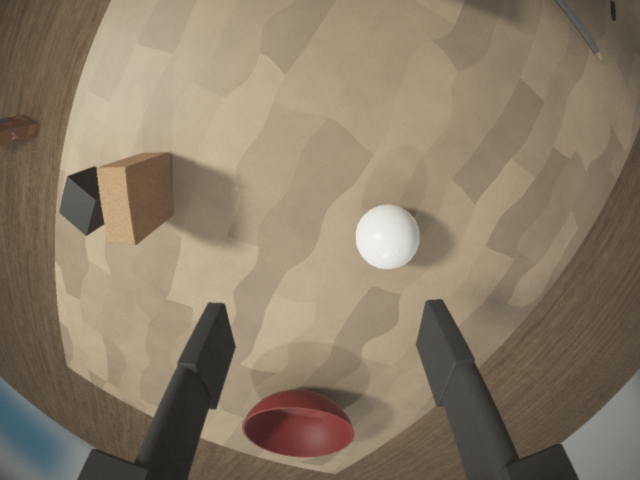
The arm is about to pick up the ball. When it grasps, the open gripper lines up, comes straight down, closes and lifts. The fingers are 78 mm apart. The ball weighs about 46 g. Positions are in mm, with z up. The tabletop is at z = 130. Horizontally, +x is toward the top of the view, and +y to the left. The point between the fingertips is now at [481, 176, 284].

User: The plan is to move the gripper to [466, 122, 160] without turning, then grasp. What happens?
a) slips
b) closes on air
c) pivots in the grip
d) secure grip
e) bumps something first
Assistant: d

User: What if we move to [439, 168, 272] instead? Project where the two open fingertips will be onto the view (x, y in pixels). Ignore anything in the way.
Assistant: [265, 372] and [413, 368]

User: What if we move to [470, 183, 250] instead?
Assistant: [238, 299] and [386, 298]
